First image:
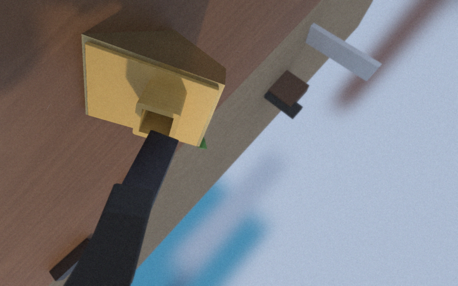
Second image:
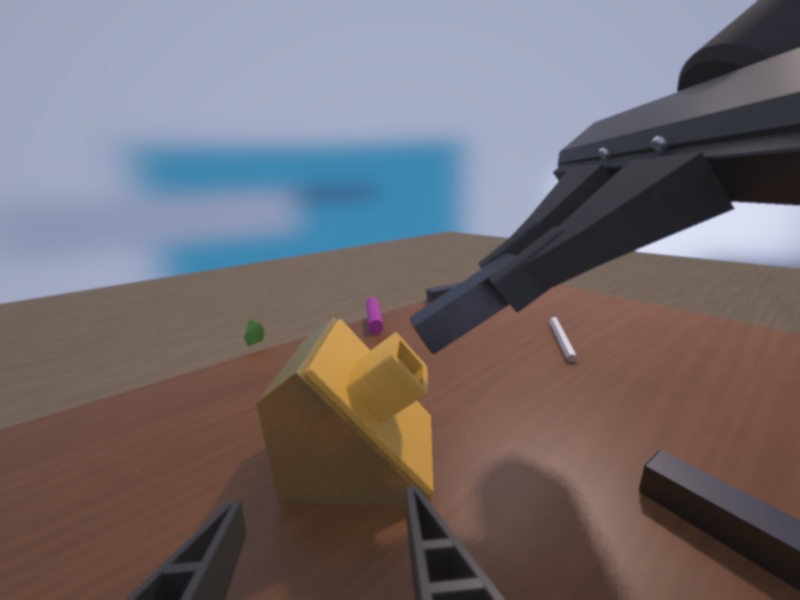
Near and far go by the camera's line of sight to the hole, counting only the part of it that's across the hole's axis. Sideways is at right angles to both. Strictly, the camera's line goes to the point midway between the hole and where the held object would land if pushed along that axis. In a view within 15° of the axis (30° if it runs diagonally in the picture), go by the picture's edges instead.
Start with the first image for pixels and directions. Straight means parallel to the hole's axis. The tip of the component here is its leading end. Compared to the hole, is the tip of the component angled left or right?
Right.
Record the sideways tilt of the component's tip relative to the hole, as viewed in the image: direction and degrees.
Right, 5°
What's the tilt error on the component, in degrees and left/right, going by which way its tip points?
5° right
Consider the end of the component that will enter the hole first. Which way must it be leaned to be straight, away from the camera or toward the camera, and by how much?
Away from the camera, 11°
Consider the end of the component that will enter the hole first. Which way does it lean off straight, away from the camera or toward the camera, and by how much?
Toward the camera, 11°
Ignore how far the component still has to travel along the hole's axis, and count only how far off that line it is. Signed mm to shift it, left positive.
7 mm
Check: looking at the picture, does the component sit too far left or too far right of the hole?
Too far right
